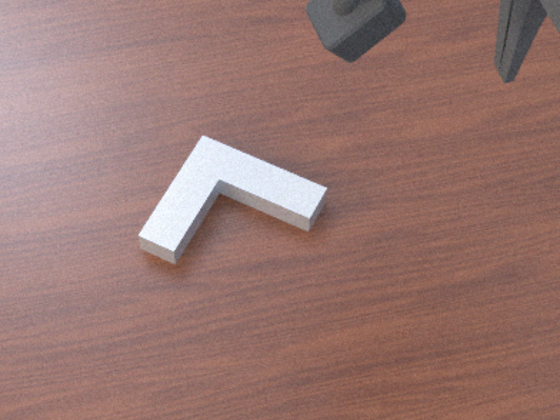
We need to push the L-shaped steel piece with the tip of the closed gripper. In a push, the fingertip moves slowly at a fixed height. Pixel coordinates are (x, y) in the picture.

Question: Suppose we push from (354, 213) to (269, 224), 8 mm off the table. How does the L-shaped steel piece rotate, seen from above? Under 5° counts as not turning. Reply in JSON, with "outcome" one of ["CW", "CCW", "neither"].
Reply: {"outcome": "CW"}
